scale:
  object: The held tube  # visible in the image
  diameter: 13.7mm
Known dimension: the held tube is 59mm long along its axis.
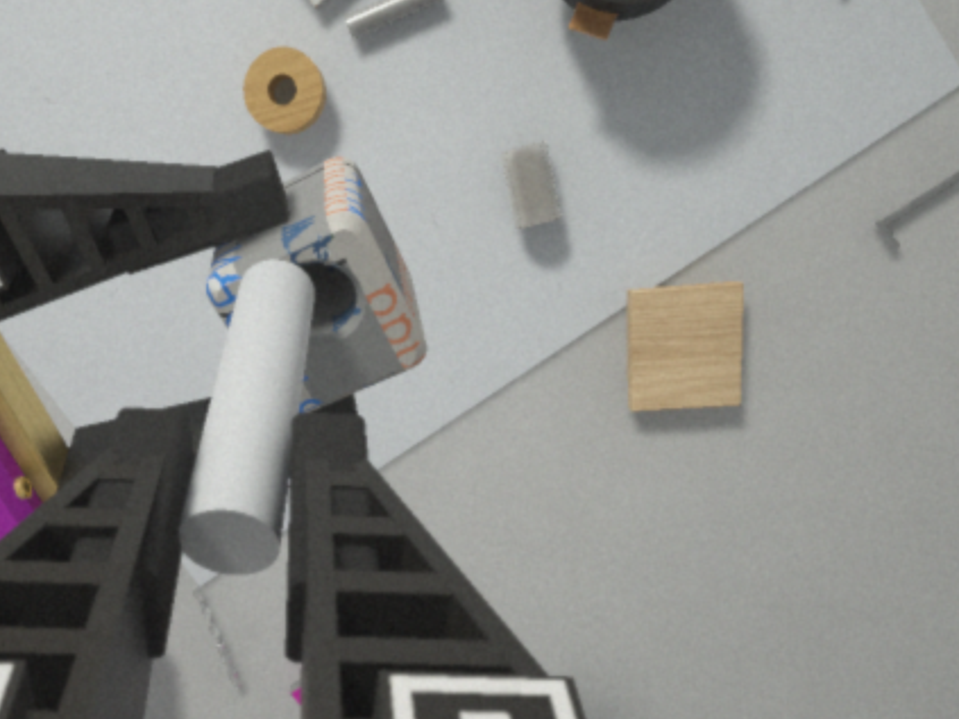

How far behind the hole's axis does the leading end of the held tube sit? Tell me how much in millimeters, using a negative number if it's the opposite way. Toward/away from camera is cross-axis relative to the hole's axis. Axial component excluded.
-3.3
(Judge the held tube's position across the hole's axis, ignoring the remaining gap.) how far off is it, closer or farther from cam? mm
closer, 3.3 mm
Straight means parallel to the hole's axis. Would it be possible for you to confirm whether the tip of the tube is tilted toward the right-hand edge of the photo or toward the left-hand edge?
It is tilted toward the right-hand edge.
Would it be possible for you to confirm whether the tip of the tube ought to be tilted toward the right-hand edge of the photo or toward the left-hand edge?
It ought to be tilted toward the left-hand edge.
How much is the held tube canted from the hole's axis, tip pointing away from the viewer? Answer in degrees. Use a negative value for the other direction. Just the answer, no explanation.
-8
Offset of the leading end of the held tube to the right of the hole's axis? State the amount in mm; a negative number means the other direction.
-7.4
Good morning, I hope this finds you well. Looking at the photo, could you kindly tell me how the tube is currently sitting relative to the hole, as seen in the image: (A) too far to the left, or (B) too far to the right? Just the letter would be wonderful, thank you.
A
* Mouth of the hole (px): [317, 303]
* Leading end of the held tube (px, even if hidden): [277, 289]
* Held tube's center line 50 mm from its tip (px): [238, 491]
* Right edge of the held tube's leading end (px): [311, 291]
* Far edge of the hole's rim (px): [315, 338]
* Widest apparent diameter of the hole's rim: 80 px
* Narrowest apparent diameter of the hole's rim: 71 px
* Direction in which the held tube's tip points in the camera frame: [0.09, -0.68, 0.73]
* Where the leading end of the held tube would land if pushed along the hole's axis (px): [277, 286]
